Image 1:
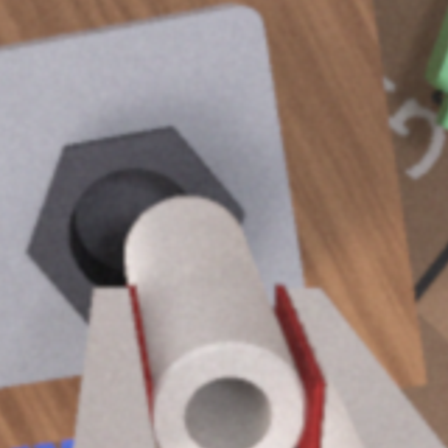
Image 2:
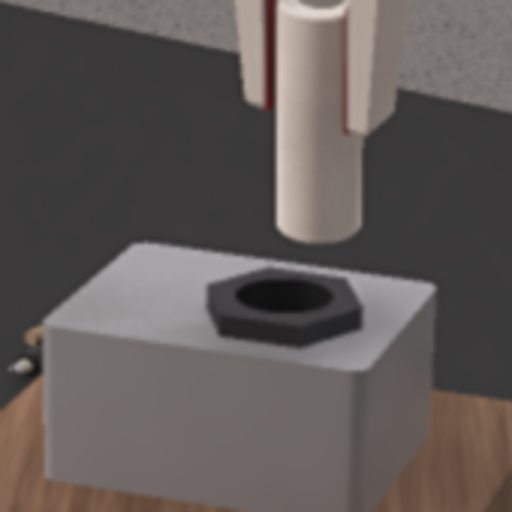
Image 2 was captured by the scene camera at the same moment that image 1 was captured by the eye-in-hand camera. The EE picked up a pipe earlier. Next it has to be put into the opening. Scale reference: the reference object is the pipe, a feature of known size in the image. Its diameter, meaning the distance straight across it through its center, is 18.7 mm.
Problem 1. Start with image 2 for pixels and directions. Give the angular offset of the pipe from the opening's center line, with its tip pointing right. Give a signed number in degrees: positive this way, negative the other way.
1

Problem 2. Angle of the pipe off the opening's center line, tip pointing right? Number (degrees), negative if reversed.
1

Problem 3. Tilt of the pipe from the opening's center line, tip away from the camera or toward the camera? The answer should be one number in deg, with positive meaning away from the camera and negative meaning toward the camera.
10

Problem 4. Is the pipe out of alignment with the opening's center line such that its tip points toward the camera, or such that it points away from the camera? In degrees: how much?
10° away

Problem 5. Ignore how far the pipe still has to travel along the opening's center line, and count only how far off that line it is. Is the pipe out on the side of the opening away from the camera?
No

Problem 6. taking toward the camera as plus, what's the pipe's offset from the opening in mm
+3.6 mm
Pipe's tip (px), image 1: (185, 254)
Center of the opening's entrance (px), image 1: (134, 234)
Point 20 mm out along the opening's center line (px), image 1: (133, 257)
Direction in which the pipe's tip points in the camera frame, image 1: [0.01, -0.35, 0.94]
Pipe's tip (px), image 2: (319, 222)
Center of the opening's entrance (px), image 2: (284, 295)
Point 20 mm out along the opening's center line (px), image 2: (286, 213)
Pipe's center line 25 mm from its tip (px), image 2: (320, 123)
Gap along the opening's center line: 19.3 mm
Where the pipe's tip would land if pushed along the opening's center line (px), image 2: (316, 302)
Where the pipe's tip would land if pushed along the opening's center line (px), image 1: (183, 232)
